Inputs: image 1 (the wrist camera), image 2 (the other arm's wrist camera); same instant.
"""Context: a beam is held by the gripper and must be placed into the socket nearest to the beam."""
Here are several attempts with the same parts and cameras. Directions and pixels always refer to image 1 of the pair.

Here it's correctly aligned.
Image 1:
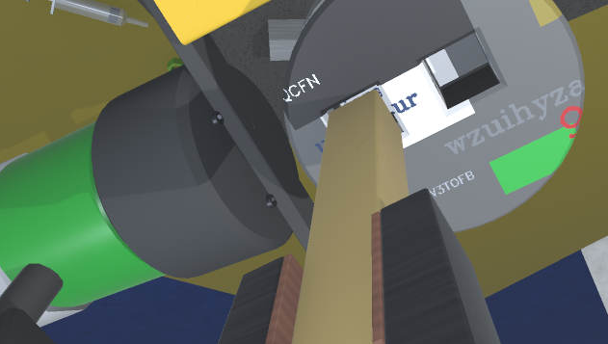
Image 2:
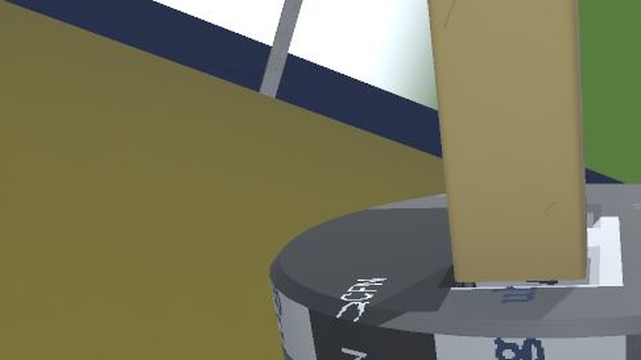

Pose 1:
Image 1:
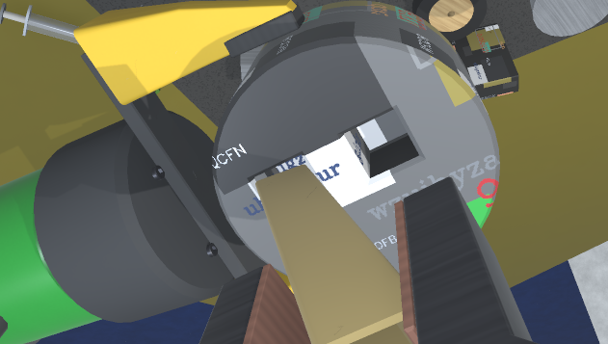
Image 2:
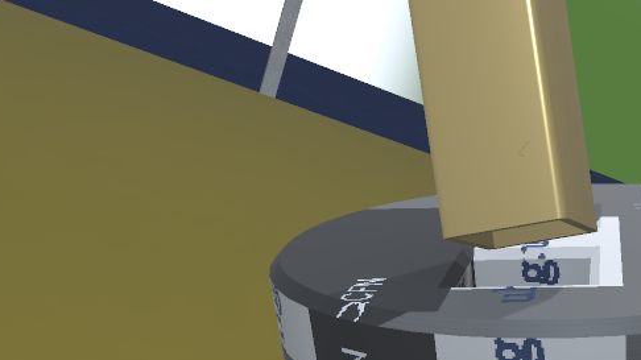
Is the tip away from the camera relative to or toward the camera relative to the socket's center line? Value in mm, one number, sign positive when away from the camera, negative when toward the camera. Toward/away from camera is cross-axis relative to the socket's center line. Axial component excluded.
0.2

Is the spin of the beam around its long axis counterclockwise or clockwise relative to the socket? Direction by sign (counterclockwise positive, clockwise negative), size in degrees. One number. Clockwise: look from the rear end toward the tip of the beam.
-12.2

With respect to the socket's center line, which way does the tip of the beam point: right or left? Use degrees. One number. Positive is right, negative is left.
-10.3

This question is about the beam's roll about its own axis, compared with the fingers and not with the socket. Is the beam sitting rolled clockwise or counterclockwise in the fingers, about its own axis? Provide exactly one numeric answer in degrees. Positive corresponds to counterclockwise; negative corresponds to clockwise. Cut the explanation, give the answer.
-12.4
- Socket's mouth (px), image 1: (291, 189)
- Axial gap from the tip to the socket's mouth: 3.8 mm

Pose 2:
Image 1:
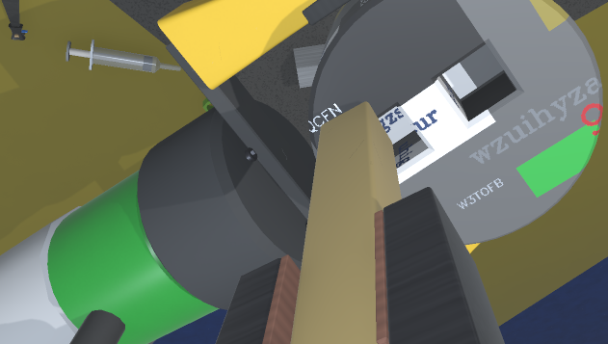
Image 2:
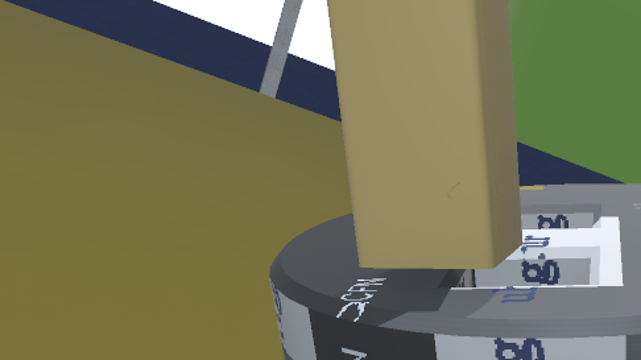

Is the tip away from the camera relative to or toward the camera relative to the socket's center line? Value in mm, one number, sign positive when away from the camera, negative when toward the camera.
-3.6

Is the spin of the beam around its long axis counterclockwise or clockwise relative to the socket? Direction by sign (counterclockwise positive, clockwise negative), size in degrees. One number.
-7.6

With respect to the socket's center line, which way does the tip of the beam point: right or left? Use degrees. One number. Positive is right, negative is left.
-2.3

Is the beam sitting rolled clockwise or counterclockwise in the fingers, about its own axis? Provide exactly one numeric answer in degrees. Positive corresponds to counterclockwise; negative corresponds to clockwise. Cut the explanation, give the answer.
0.0
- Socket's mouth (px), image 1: (390, 144)
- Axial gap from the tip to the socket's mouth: 2.8 mm

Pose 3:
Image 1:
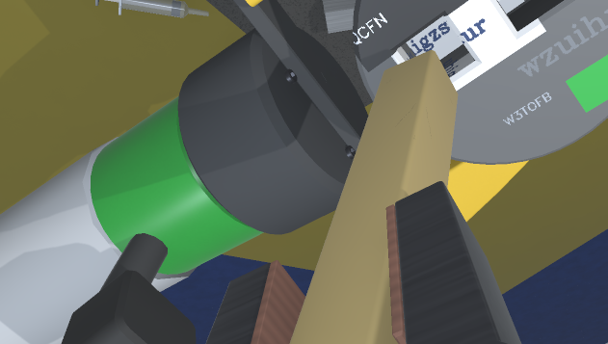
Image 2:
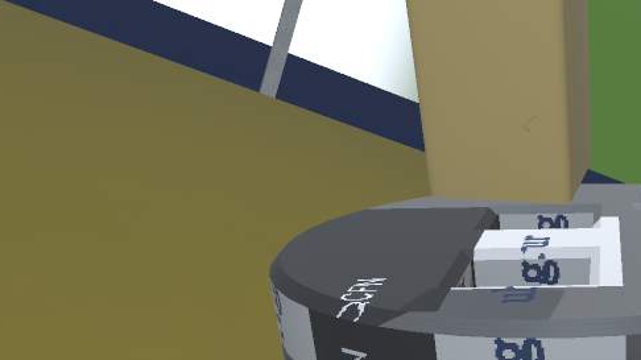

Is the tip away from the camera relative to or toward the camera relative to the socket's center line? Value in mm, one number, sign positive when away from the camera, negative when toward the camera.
2.8

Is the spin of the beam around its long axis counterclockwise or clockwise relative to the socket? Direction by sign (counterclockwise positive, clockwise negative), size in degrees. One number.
-8.5

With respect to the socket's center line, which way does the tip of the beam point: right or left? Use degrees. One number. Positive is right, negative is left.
8.5

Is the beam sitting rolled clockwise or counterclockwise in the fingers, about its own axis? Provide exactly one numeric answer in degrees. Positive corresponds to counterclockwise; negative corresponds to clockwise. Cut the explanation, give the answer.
0.3
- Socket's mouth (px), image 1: (436, 56)
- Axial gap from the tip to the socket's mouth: 11.7 mm
